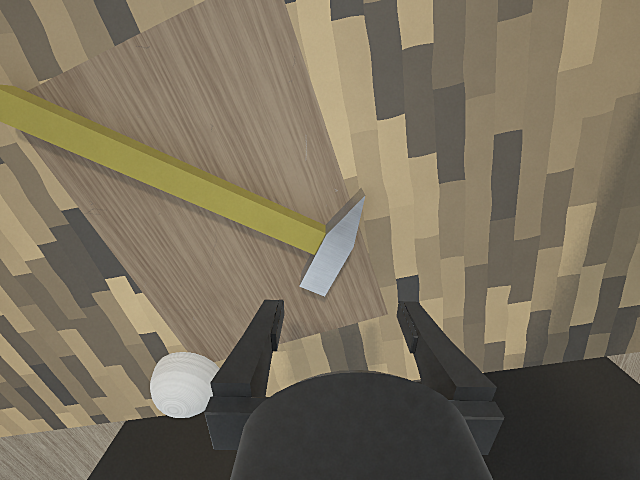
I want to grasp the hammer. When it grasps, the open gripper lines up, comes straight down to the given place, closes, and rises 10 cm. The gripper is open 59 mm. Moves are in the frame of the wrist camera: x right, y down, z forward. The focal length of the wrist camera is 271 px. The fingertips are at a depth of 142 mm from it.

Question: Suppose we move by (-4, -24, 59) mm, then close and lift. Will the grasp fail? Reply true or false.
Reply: true

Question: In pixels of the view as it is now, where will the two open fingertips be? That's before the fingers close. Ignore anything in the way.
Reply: (289, 254) and (369, 255)

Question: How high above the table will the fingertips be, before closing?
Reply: 26 mm
